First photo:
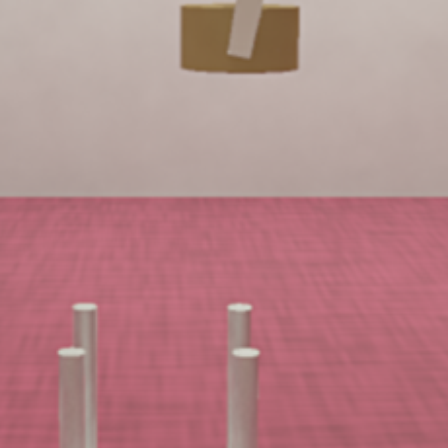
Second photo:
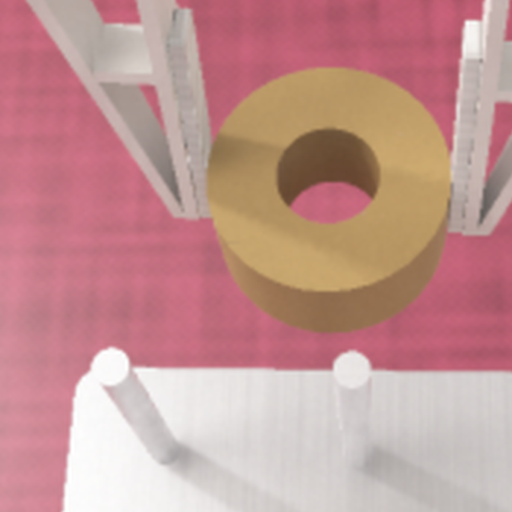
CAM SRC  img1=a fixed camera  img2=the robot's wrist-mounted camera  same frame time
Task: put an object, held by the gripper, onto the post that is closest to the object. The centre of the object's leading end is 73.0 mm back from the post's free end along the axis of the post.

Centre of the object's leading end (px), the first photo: (239, 68)
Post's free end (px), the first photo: (245, 352)
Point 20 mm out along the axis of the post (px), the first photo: (246, 276)
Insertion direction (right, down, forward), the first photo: [-0.01, 0.99, 0.17]
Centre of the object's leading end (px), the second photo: (332, 225)
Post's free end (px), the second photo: (351, 369)
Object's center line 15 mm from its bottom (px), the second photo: (328, 176)
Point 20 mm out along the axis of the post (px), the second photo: (349, 335)
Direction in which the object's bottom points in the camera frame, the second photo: [0.06, 0.40, 0.91]
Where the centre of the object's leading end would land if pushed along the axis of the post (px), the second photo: (346, 382)
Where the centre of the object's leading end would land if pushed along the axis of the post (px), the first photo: (236, 351)

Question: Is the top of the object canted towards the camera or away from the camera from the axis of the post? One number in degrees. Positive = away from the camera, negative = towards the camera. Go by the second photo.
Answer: 0

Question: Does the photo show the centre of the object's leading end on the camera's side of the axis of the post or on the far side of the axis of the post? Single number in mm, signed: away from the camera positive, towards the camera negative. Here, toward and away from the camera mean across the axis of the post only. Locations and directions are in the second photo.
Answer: -2.4
